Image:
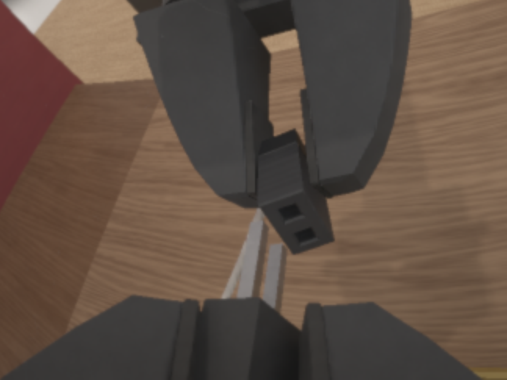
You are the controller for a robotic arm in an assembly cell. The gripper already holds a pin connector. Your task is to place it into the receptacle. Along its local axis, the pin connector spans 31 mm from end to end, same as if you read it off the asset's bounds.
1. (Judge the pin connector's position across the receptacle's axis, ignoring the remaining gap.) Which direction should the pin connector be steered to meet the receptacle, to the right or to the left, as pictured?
It should be steered to the right.
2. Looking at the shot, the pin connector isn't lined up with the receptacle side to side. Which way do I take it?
Right
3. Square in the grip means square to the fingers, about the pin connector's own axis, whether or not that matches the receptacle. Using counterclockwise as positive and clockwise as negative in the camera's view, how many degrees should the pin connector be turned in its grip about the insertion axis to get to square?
-27.1°
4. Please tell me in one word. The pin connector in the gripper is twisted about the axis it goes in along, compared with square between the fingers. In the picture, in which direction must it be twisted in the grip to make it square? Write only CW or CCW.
CW
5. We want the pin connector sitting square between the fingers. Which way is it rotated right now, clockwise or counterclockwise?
Right now it's rotated counterclockwise, by 27.1°.
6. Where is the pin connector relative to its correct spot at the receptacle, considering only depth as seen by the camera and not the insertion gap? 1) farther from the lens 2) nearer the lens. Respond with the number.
2
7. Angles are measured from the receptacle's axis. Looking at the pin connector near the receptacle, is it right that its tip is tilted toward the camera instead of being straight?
Yes
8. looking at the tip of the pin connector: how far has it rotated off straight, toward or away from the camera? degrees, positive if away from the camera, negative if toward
-11.7°
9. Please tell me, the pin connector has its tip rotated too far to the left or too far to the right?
Too far to the right.
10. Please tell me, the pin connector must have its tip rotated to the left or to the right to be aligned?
To the left.
